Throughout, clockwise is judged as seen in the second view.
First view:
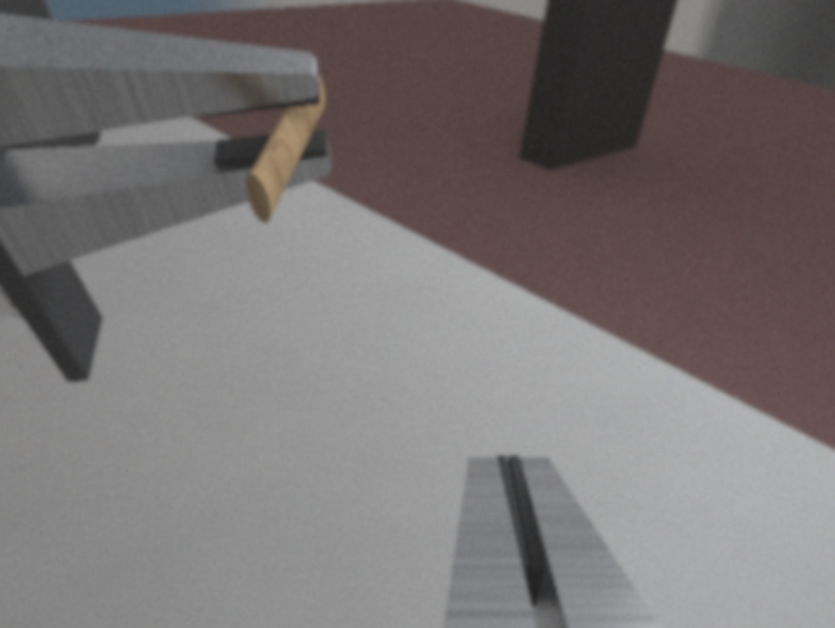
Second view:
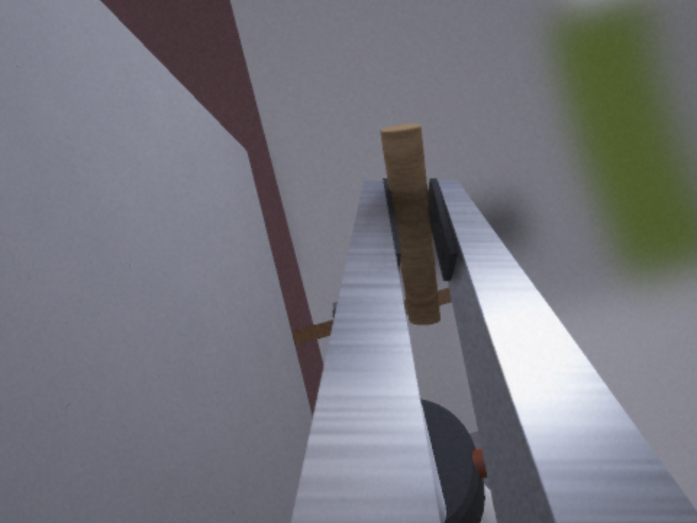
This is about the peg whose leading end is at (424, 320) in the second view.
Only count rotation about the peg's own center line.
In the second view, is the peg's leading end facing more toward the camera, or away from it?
away
